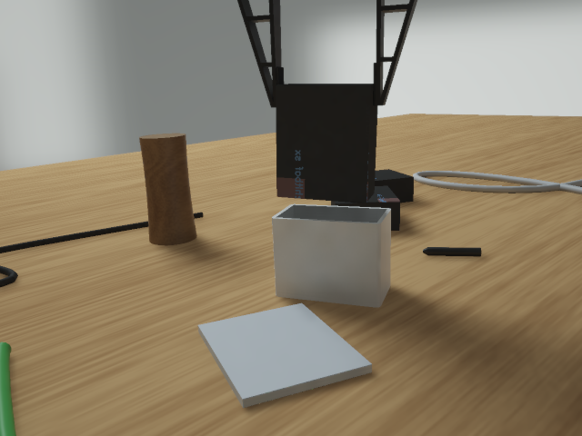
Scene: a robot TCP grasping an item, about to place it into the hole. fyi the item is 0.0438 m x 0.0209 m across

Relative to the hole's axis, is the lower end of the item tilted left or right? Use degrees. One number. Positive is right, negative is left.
-2.2
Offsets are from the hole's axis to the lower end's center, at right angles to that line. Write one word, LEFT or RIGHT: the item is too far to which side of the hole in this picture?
LEFT
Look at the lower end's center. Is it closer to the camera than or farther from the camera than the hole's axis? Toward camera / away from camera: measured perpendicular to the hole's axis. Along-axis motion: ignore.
Farther
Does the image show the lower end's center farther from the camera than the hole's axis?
Yes
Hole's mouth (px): [332, 213]
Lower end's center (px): [325, 195]
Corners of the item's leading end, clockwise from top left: [278, 197], [290, 188], [373, 194], [365, 203]
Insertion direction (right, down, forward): [0.05, 0.96, 0.27]
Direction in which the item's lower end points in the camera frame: [0.01, 0.96, 0.28]
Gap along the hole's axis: 7.7 mm
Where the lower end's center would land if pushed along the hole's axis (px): [326, 210]
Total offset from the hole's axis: 5.5 mm
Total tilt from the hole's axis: 2.3°
